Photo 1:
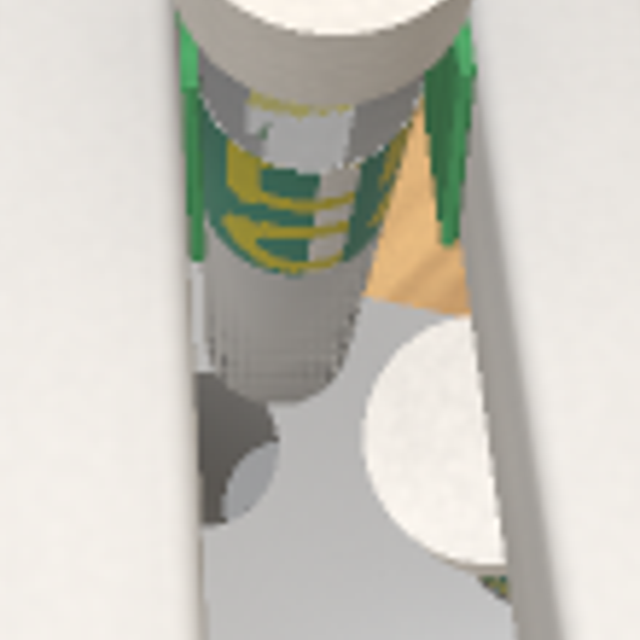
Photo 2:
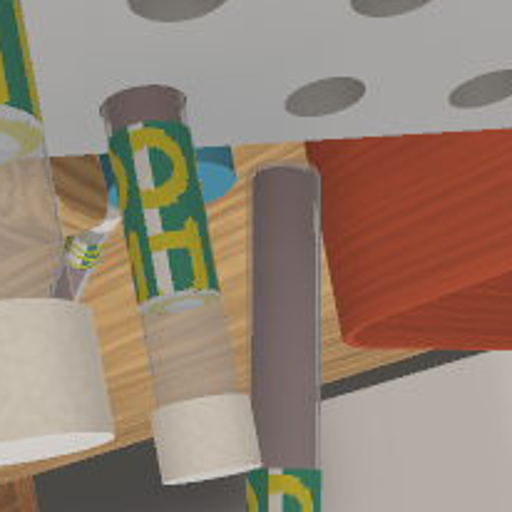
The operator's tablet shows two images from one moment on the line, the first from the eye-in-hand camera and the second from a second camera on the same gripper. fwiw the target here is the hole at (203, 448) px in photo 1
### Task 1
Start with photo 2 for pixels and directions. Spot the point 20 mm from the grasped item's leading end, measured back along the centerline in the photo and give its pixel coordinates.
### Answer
[283, 314]

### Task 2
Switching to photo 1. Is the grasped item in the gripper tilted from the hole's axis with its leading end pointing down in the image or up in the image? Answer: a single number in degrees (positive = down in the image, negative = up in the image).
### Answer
1

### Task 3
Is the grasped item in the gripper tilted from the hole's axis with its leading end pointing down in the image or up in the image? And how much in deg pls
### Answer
1 degree down

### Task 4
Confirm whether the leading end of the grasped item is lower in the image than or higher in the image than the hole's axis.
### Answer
Higher

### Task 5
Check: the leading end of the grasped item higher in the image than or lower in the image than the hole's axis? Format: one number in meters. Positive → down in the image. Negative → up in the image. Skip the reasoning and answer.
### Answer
-0.0070

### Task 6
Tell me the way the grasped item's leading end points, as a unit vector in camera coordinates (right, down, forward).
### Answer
[-0.01, 0.38, 0.92]

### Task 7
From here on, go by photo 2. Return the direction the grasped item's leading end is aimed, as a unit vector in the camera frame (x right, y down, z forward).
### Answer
[0.00, -1.00, 0.03]

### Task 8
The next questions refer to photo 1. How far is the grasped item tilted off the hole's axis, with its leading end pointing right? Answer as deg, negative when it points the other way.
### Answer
-11

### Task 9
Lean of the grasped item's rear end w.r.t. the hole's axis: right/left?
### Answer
Right

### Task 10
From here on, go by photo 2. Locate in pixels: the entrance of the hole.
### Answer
[325, 97]

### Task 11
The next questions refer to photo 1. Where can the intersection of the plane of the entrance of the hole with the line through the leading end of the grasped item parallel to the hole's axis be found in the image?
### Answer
[290, 348]

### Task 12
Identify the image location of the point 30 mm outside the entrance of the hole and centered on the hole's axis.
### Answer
[107, 383]

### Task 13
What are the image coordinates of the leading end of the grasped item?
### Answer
[277, 333]

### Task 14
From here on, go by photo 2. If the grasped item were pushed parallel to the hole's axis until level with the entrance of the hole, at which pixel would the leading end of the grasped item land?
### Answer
[275, 128]

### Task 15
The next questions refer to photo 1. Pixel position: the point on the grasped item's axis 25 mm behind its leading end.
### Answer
[287, 251]

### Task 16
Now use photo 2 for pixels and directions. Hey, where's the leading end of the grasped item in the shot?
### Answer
[283, 171]

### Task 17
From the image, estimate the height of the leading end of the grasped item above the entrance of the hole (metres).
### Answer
0.0062

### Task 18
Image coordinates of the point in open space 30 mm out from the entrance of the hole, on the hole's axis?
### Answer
[368, 319]

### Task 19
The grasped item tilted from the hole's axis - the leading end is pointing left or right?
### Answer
Right
